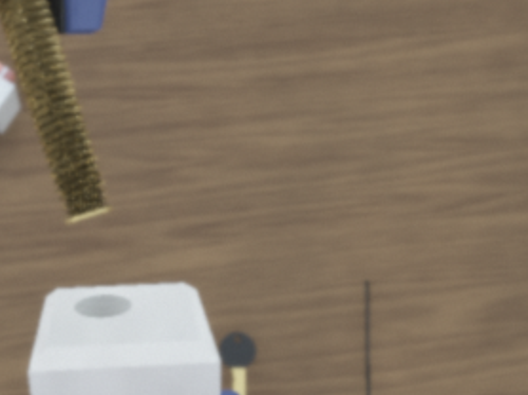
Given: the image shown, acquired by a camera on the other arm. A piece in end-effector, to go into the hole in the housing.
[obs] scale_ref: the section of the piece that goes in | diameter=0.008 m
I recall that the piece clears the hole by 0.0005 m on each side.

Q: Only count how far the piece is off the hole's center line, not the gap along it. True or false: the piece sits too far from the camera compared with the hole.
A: True
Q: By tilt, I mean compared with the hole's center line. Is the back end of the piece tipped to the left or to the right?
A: left
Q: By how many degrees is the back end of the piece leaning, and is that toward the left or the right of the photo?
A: 14.1°, toward the left.
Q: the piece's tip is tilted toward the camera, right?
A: yes
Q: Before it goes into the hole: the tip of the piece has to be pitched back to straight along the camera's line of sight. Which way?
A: Away from the lens
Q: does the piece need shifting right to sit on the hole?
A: yes
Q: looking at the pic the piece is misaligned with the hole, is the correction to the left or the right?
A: to the right
